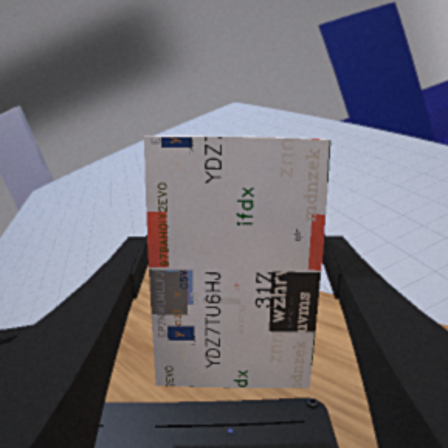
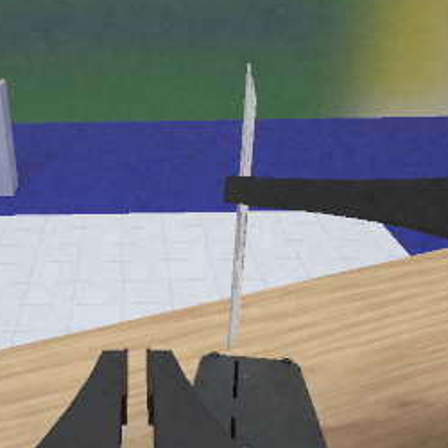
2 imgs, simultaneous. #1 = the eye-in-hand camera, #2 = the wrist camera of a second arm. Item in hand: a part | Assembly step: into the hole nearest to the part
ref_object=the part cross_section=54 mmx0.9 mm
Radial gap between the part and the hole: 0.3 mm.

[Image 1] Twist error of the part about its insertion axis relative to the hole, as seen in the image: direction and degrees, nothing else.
clockwise 3°
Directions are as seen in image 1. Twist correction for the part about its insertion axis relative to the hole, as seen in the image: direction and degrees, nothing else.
counterclockwise 3°
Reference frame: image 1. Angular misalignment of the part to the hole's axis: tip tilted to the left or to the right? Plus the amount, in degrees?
Left, 1°
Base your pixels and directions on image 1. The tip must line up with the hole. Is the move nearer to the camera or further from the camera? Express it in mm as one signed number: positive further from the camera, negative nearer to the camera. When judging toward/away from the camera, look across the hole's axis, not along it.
-2
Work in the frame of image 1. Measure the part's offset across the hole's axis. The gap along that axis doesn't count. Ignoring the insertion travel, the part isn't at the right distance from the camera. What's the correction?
Bring it closer to the camera.
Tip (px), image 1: (232, 387)
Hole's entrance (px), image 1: (230, 425)
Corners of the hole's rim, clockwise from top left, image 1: (157, 425), (301, 420), (302, 423), (157, 427)
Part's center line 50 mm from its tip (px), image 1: (235, 253)
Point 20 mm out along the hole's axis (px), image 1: (229, 381)
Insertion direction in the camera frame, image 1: [0.01, 0.92, 0.39]
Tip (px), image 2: (233, 336)
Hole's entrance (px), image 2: (236, 377)
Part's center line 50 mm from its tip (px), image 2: (244, 195)
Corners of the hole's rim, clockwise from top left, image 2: (235, 361), (238, 361), (237, 398), (232, 397)
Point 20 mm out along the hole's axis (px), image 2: (241, 324)
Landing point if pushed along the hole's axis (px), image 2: (229, 376)
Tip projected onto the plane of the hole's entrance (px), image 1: (233, 420)
